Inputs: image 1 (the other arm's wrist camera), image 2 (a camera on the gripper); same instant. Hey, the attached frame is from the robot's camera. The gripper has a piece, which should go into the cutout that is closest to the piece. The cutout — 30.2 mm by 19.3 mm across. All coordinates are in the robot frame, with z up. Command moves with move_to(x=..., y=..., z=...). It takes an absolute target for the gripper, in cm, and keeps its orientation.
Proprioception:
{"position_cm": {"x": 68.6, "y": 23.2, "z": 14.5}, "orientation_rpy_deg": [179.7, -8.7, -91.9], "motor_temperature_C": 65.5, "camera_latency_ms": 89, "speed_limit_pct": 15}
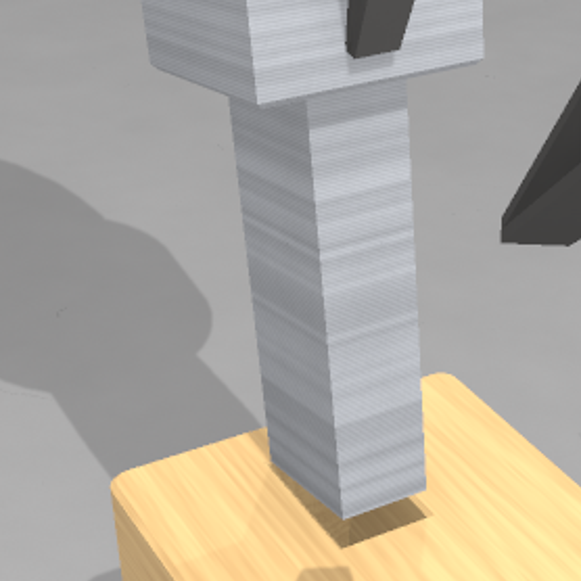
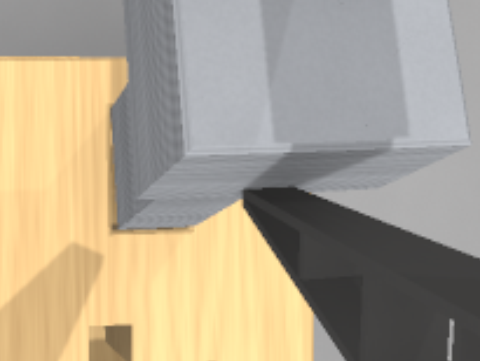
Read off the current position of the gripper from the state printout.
{"x": 68.6, "y": 23.2, "z": 14.5}
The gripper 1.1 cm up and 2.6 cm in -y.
move_to(x=68.6, y=20.6, z=15.6)
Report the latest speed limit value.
15%
